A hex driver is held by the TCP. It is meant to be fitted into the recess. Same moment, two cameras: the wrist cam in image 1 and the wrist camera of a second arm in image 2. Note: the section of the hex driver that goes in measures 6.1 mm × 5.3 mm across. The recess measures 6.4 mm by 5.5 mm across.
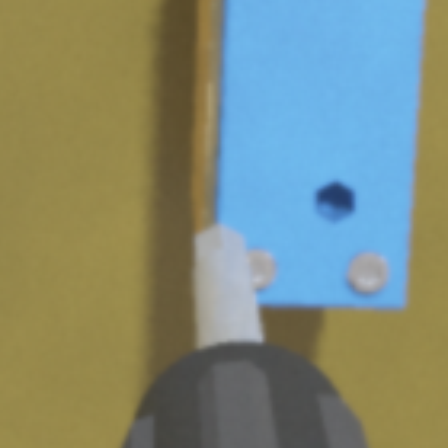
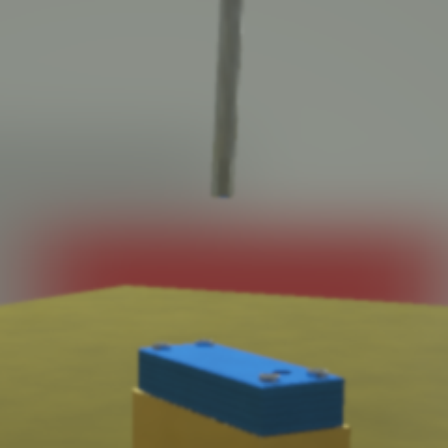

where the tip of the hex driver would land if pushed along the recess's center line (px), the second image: [219, 375]
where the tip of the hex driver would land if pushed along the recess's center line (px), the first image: [207, 167]
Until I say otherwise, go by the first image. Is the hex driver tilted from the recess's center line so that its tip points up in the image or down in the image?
up
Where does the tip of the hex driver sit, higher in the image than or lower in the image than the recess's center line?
higher
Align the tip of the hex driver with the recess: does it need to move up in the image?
no
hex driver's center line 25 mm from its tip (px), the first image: [227, 325]
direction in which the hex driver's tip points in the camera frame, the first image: [0.00, -0.28, 0.96]
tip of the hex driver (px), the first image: [219, 248]
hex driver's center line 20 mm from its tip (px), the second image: [226, 118]
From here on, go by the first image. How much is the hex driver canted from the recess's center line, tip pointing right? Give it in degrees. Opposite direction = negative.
0
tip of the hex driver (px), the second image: [222, 196]
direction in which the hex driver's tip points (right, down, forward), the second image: [-0.03, 0.95, 0.30]
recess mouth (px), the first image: [334, 202]
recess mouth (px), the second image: [282, 372]
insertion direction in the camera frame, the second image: [0.00, 0.97, 0.24]
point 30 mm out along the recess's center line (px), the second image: [285, 264]
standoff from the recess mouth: 48.4 mm
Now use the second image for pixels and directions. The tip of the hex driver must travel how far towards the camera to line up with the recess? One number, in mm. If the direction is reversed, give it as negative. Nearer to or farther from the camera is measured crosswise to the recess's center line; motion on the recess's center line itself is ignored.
-5.9
